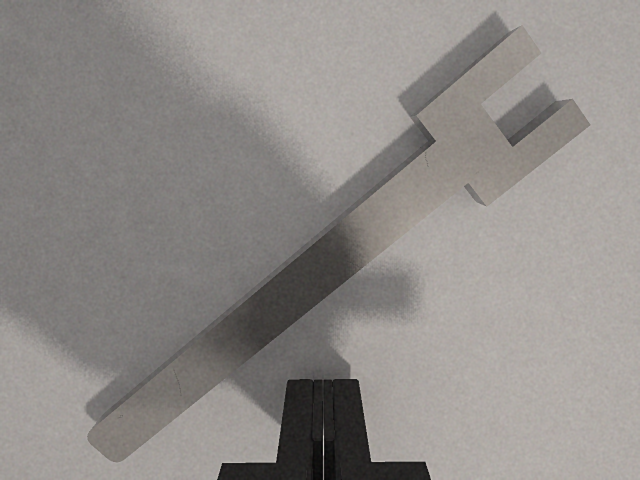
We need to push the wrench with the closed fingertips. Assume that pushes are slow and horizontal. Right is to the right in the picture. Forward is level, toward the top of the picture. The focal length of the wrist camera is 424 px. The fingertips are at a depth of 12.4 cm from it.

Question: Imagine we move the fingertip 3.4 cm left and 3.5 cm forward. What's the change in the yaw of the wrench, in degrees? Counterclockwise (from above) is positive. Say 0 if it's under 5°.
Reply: -25

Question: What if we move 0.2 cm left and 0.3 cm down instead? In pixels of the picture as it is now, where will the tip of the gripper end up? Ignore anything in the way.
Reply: (317, 407)
